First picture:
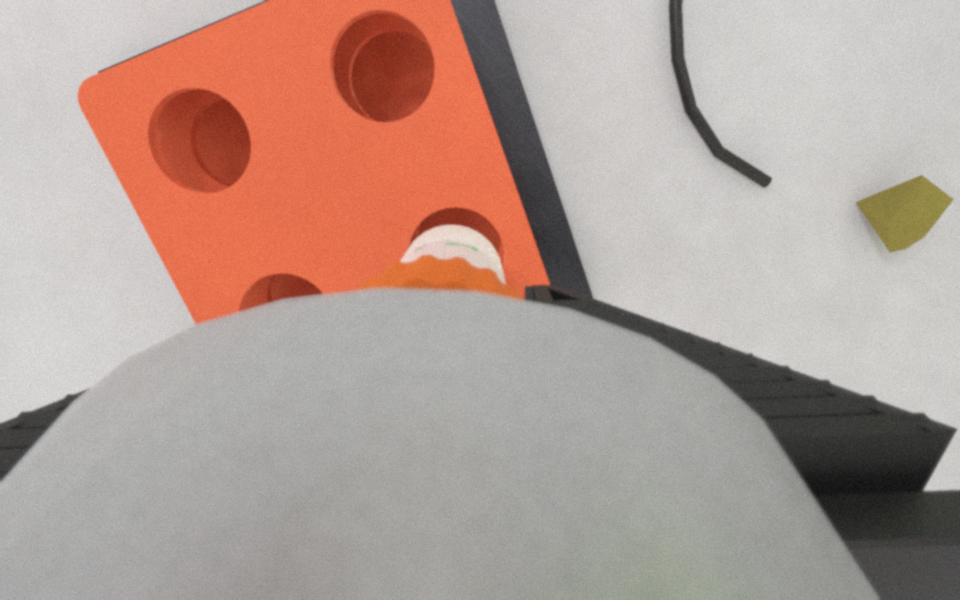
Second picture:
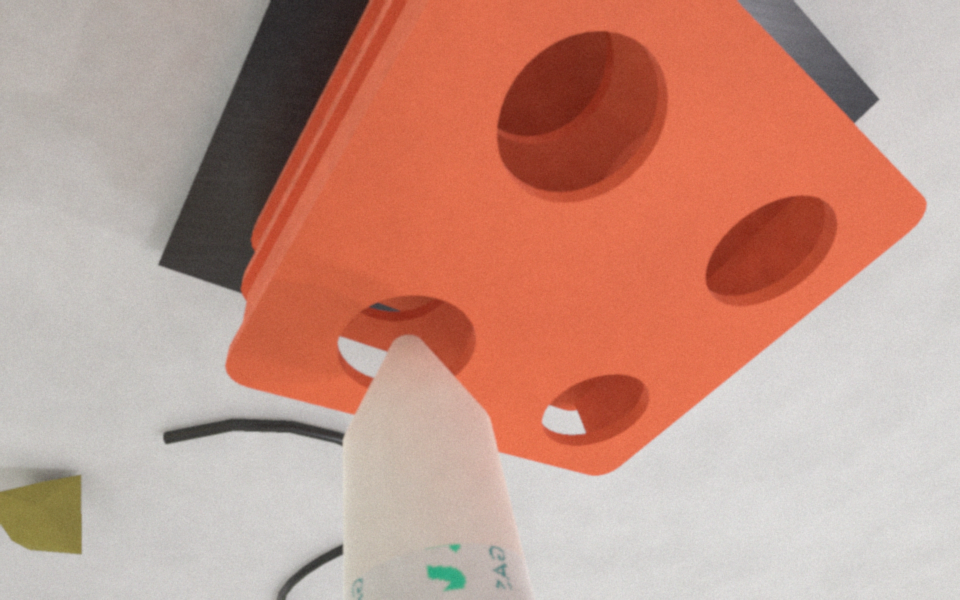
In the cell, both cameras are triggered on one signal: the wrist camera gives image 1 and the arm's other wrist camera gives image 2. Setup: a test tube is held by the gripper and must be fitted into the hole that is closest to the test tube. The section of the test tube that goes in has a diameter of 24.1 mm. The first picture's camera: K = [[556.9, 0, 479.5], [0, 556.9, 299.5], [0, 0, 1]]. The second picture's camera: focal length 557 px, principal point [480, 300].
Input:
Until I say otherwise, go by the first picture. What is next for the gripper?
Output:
It's lined up and straight, so guide it straight in.
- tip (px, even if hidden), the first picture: [454, 258]
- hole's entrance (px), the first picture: [456, 255]
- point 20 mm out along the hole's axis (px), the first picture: [453, 270]
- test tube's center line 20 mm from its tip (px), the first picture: [452, 273]
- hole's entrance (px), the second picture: [408, 348]
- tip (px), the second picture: [407, 346]
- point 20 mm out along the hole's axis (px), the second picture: [419, 433]
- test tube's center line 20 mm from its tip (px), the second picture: [418, 431]
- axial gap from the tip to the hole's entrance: 0.1 mm
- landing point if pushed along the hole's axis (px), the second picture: [407, 345]
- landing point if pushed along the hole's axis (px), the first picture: [454, 258]
